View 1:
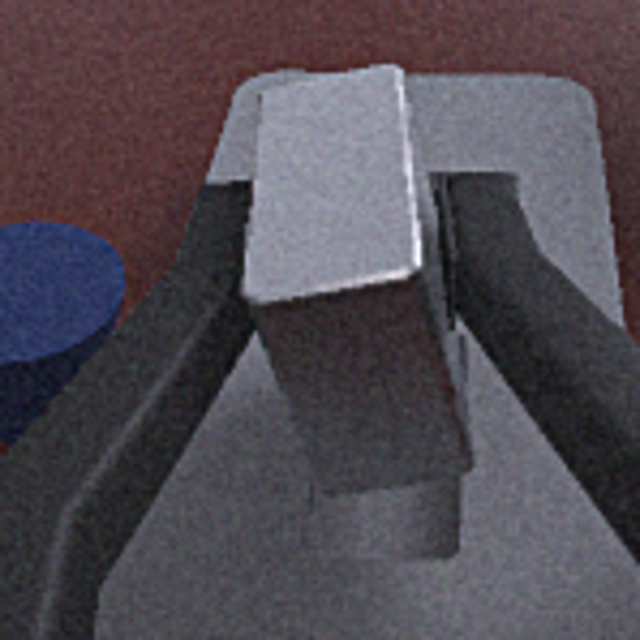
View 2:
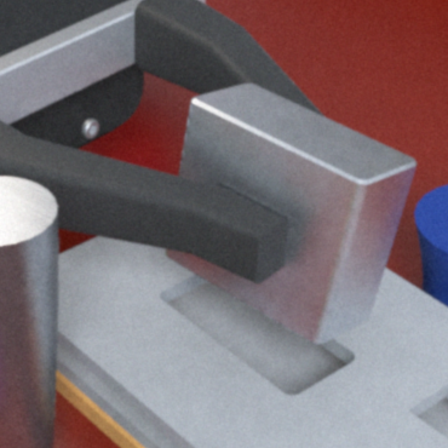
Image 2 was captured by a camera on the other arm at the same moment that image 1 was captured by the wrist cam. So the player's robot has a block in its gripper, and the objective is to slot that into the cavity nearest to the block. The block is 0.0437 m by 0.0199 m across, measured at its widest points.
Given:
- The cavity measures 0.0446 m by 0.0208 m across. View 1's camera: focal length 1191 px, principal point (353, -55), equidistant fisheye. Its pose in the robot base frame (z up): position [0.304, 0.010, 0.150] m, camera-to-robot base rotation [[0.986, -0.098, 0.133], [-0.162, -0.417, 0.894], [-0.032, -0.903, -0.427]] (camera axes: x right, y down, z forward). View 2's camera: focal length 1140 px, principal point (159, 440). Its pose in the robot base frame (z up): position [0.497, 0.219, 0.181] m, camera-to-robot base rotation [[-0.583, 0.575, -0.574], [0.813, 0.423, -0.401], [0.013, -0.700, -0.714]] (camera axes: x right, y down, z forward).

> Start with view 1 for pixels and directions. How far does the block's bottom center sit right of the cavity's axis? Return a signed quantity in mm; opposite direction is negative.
+0.1

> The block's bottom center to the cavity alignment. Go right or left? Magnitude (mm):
0.1 mm left

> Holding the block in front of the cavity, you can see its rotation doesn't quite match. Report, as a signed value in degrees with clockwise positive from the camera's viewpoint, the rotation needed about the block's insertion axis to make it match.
+7 degrees

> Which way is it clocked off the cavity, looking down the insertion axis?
Counterclockwise

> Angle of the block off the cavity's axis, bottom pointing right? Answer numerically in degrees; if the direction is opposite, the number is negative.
+11

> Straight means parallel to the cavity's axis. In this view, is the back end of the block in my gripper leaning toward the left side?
Yes

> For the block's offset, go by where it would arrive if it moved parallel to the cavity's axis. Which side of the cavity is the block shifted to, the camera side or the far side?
The far side, 1.9 mm.

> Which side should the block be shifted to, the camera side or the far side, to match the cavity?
The camera side, 1.9 mm.

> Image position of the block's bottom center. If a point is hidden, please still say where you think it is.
(390, 369)

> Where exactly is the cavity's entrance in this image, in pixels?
(391, 434)

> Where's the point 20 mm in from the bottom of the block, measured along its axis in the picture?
(358, 264)

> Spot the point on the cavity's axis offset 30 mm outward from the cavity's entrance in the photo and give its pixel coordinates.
(388, 281)

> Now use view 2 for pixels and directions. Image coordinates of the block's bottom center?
(265, 286)

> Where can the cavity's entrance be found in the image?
(254, 325)

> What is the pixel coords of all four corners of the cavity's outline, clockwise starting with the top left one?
(155, 294), (222, 260), (359, 357), (291, 398)

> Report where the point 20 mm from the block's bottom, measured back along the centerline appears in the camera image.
(285, 202)

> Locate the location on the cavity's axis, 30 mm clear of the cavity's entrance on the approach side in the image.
(265, 212)

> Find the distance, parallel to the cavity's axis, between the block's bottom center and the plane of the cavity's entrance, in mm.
11.9 mm

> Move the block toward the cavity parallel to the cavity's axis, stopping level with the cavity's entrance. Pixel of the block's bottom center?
(260, 329)

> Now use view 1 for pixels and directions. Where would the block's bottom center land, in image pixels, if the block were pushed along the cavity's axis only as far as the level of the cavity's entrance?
(391, 425)

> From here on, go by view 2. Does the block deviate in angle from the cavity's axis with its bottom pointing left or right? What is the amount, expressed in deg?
7 degrees left

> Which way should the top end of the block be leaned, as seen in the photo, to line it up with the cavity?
Left
